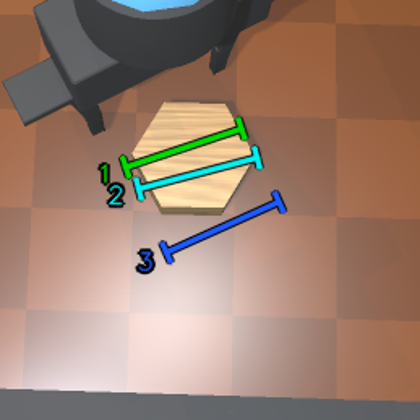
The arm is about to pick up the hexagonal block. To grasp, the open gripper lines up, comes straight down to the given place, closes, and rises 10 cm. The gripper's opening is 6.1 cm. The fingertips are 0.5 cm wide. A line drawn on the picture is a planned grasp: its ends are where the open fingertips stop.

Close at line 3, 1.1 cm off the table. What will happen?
The fingers miss it, and close on air.
